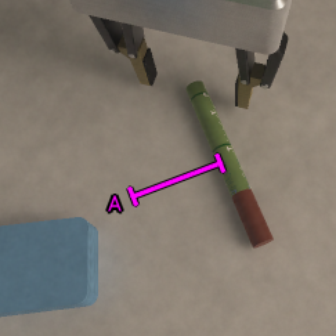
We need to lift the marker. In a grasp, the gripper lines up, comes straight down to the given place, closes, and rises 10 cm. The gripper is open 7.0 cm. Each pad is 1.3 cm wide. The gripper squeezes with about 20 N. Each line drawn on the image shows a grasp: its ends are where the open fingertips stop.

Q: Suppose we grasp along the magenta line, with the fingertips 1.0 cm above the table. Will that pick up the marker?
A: No.
